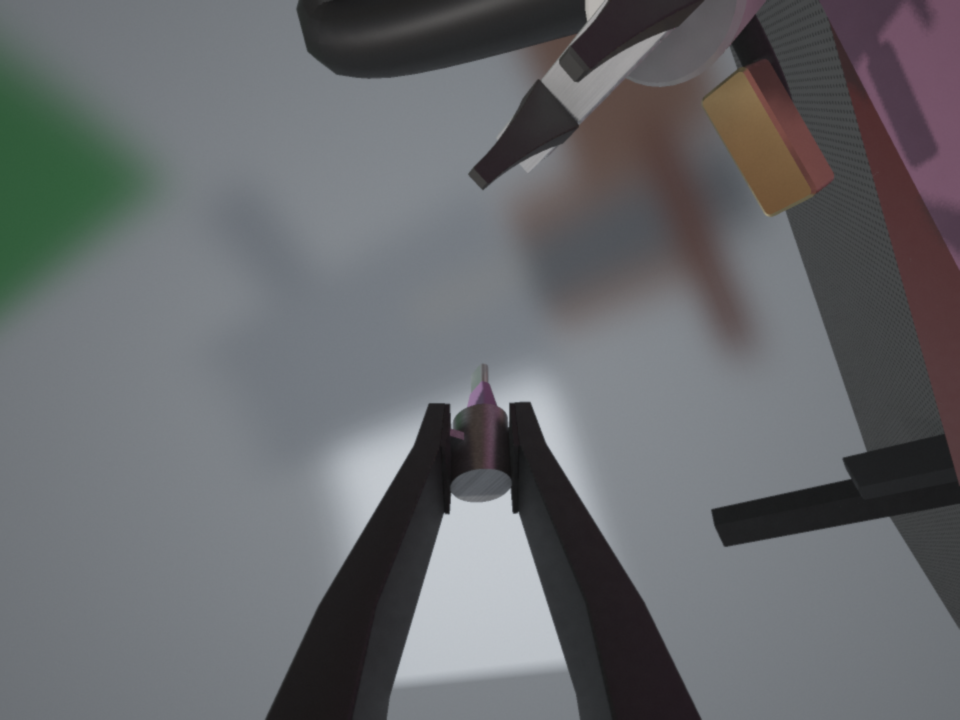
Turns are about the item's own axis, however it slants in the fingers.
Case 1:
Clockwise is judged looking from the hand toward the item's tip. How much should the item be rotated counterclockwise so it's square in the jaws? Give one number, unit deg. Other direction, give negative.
31

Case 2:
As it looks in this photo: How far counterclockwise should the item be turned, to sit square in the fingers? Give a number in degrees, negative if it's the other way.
31

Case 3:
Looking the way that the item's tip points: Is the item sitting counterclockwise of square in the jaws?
No

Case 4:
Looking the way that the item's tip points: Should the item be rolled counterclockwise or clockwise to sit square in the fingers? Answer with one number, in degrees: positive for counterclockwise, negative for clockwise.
31
